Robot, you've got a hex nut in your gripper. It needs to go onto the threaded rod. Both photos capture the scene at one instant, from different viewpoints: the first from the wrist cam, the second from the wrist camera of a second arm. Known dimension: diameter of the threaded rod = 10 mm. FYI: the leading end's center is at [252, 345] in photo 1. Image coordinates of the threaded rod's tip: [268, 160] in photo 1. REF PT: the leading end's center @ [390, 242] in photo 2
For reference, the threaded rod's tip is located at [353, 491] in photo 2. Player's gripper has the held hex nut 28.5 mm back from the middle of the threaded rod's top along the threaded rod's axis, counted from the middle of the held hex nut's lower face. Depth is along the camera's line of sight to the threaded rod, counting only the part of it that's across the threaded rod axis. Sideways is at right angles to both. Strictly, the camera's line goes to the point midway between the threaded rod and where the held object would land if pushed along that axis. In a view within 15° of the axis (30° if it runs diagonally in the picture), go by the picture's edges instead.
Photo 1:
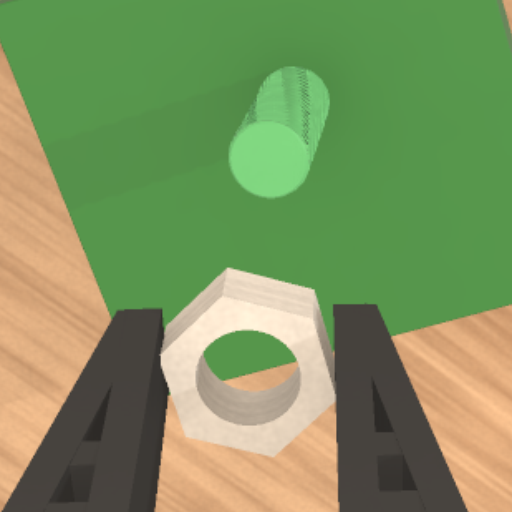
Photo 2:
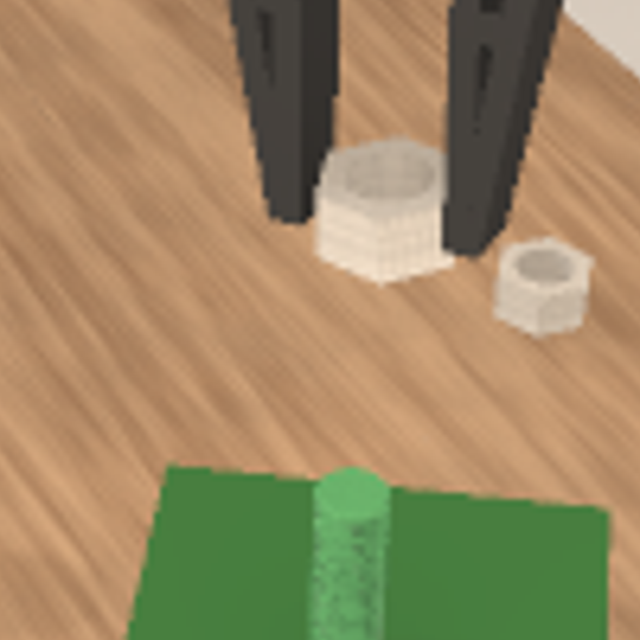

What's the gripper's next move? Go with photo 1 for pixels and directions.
Swing the hex nut's rear end 4° to the left, pivoting on its leading end. Move the hex nut 5.8 mm to the left and 10.8 mm nearer to the camera. Then slide it straight on.
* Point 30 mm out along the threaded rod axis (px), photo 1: [232, 241]
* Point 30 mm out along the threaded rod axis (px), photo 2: [363, 289]
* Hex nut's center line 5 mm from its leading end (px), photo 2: [390, 204]
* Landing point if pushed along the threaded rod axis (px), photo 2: [379, 432]
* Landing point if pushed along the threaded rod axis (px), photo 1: [283, 256]
